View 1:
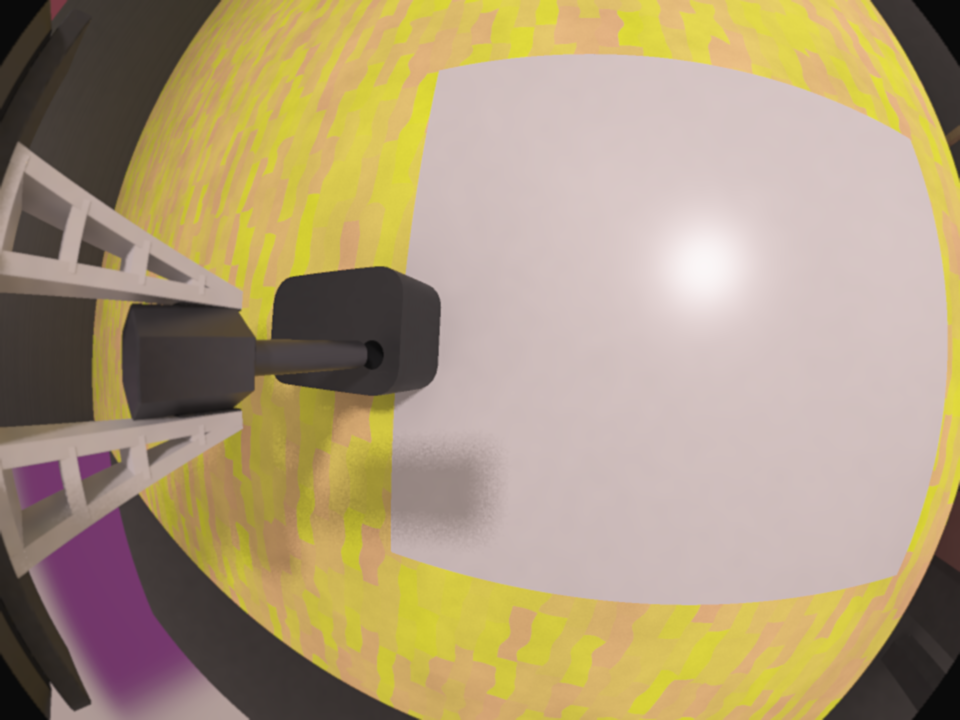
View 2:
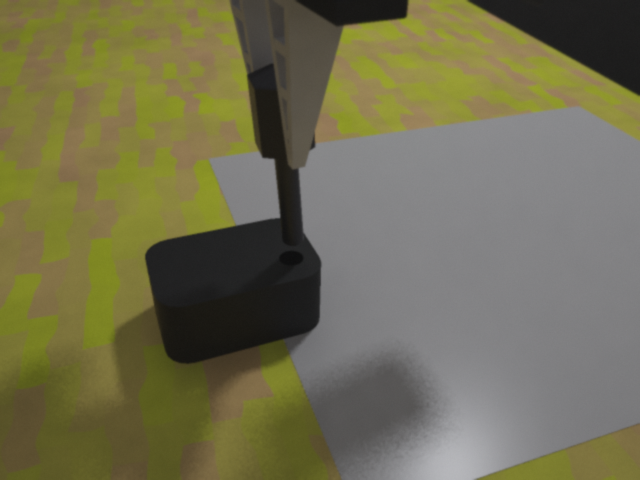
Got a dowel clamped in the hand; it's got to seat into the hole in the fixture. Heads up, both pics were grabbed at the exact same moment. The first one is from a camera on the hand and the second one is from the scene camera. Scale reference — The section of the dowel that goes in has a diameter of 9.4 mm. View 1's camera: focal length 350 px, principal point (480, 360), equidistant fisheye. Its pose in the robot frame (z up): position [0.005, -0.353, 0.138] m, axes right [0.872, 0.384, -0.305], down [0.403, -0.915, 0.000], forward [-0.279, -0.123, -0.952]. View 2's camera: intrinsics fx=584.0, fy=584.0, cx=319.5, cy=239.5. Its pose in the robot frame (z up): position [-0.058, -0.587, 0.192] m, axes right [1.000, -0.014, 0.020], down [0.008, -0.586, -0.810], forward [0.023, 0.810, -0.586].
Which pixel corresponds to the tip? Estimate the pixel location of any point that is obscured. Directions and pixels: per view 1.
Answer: (358, 354)
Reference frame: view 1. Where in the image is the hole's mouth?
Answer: (371, 354)
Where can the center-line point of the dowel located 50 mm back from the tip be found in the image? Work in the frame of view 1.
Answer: (226, 359)
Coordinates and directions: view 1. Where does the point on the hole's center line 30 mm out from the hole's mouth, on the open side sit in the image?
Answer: (314, 353)
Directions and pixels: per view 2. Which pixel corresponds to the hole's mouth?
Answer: (291, 258)
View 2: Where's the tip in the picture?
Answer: (293, 240)
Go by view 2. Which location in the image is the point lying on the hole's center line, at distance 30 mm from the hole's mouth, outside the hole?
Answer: (290, 200)
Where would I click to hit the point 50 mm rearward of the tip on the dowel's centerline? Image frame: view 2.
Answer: (284, 139)
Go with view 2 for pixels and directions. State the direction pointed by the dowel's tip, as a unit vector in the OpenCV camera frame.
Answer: [0.04, 0.77, 0.64]
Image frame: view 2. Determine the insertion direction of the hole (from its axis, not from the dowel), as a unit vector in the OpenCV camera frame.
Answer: [-0.02, 0.81, 0.59]
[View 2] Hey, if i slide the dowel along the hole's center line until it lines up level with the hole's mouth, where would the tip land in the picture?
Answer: (293, 257)
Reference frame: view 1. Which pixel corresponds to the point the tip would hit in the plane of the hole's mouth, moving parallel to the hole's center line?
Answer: (374, 354)
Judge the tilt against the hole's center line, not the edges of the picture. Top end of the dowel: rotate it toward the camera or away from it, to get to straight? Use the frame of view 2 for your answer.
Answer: Away
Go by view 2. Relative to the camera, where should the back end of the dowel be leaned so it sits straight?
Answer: Away from the camera
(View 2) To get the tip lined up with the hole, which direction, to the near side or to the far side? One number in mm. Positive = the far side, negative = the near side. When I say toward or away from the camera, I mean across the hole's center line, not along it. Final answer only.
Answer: 0
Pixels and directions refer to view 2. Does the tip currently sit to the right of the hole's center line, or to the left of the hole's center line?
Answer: Right
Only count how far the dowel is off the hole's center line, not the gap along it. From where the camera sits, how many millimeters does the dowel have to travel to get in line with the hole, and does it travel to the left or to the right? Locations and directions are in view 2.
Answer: 1 mm, to the left
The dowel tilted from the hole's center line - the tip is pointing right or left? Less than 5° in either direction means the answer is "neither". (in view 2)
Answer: neither
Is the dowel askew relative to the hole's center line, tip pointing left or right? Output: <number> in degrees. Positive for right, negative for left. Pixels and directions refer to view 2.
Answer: +3
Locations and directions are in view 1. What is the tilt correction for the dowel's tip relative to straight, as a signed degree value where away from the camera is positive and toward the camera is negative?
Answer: +5°
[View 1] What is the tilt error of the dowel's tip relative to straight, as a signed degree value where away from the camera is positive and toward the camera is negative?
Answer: -5°
